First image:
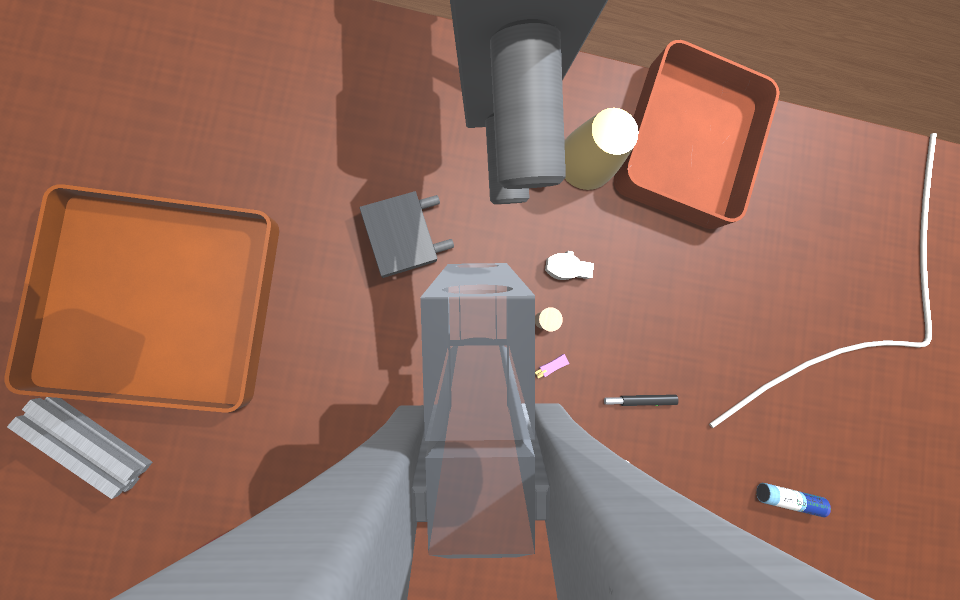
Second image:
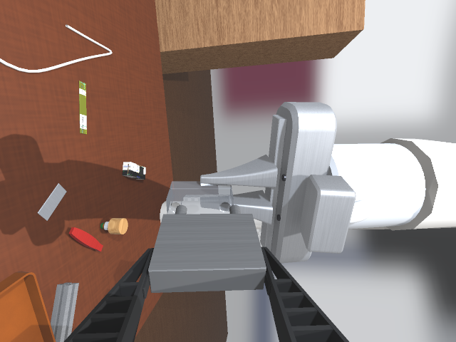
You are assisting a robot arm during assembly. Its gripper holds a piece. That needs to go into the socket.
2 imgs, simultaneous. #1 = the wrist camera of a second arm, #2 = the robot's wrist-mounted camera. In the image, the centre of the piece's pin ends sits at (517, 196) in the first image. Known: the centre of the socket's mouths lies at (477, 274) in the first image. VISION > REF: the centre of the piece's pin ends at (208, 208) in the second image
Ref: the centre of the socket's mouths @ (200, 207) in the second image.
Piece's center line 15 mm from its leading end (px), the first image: (512, 83)
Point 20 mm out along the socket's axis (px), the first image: (475, 139)
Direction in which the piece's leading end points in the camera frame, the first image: [0.06, 0.99, 0.13]
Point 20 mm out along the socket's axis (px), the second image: (199, 224)
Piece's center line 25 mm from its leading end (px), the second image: (208, 234)
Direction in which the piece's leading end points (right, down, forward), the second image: [-0.07, -0.44, 0.90]
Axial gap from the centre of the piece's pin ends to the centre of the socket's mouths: 11.3 mm
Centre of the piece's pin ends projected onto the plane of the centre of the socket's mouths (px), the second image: (208, 200)
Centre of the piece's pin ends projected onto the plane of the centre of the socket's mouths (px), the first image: (518, 277)

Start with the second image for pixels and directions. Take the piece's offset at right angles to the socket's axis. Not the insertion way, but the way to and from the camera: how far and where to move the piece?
5.9 mm farther from the camera

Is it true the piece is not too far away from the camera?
Yes

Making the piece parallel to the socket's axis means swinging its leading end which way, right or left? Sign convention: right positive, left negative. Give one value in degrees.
0

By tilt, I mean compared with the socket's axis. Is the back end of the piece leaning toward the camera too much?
No

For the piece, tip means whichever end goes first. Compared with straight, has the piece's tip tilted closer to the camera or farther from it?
Closer to the camera.

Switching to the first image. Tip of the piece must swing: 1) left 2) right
1

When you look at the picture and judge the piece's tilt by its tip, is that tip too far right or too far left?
The tip is too far right.
